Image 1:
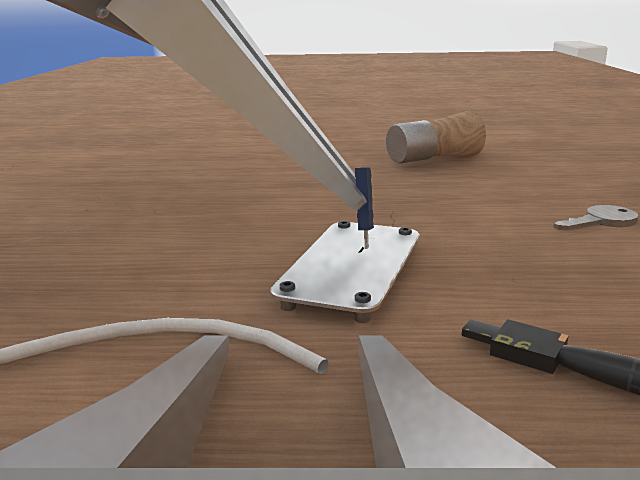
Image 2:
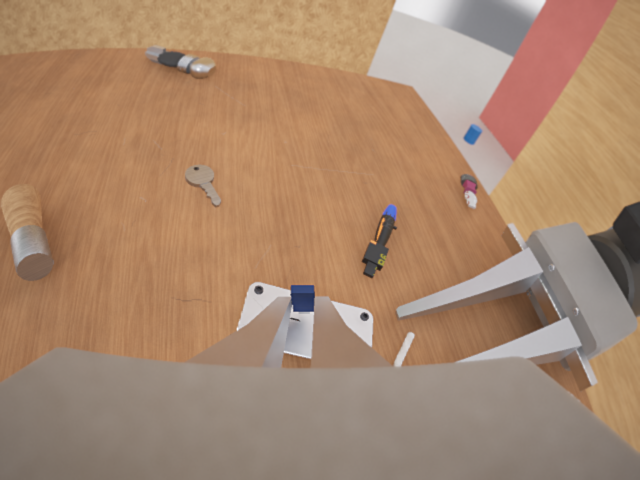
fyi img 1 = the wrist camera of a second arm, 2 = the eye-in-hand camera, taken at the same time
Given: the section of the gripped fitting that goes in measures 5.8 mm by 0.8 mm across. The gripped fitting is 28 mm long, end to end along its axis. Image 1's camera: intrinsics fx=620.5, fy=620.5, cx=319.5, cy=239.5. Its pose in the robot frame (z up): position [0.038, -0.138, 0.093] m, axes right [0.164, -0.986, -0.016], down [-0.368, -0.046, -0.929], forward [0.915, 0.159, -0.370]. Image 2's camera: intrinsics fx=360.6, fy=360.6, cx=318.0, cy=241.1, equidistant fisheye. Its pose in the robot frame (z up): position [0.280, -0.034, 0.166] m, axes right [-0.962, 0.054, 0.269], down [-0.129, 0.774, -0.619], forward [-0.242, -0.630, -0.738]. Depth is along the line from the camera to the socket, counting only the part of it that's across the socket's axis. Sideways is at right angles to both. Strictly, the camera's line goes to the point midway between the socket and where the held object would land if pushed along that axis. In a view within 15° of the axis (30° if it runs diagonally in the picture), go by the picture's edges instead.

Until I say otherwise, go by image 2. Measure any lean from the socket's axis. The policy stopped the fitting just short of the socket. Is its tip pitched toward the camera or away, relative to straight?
Its tip is pitched away from the camera.
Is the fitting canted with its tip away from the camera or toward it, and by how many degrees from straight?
Tip away from the camera, 12°
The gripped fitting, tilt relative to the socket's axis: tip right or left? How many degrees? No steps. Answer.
12 deg right
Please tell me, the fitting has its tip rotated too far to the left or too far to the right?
Too far to the right.
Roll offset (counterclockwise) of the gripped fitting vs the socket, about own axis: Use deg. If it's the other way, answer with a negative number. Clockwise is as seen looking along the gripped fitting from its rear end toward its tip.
+8
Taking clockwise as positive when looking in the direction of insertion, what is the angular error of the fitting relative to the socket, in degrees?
-8°
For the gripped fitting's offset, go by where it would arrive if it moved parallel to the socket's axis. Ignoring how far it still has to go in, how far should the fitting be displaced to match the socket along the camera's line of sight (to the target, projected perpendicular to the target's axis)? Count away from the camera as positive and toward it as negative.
-4.0 mm
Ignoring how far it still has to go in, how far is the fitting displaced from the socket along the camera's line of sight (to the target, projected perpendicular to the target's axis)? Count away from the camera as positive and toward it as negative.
+4.0 mm
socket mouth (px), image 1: x=361, y=250
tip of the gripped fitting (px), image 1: x=367, y=248
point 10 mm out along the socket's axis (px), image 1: x=361, y=223
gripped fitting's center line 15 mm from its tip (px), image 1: x=364, y=205
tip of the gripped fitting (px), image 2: x=304, y=313
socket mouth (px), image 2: x=294, y=319
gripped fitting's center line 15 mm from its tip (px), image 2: x=303, y=301
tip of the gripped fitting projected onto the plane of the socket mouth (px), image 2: x=303, y=315
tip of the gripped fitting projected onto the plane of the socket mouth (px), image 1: x=367, y=255
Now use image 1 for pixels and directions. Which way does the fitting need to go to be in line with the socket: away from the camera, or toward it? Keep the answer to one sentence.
It needs to go away from the camera.
